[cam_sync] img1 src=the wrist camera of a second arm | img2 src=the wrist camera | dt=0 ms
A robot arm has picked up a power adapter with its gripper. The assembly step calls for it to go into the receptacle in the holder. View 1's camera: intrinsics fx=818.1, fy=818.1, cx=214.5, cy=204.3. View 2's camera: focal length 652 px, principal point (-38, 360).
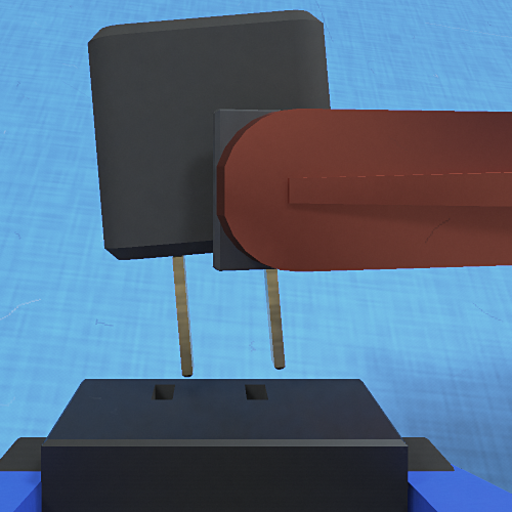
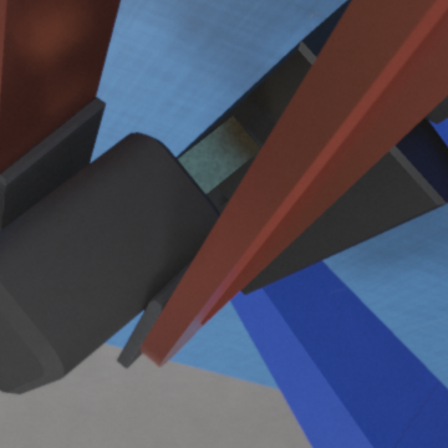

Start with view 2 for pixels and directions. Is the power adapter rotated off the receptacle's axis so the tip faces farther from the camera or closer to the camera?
closer

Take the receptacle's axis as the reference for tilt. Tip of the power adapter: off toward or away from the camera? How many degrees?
Toward, 5°

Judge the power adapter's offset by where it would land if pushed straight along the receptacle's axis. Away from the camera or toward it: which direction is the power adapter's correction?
Away from the camera.

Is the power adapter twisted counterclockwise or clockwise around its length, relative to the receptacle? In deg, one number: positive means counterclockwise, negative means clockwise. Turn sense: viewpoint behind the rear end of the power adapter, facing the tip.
0

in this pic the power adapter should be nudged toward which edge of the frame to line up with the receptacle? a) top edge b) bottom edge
b

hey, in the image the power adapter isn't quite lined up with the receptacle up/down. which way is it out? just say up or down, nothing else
up

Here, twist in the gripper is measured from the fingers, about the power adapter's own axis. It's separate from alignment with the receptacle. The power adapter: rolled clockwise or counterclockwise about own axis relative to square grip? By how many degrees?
clockwise, 17°

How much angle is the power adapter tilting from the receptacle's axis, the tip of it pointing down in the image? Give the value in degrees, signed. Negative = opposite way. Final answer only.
3

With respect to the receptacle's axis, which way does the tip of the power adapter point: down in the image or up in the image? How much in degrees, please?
down, 3°
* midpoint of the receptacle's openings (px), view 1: (209, 391)
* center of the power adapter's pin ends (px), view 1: (233, 369)
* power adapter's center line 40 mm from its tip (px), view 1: (209, 86)
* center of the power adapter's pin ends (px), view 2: (222, 153)
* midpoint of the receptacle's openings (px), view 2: (231, 169)
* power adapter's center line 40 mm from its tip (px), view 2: (28, 307)
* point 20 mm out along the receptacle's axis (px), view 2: (151, 242)
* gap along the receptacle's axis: 0.0024 m
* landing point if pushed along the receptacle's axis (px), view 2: (231, 145)
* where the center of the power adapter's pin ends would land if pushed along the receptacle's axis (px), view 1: (233, 386)

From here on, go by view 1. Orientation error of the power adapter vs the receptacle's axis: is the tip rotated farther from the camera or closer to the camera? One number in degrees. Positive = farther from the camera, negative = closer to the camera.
-3

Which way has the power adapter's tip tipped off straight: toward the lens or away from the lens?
Toward the lens, by 3°.
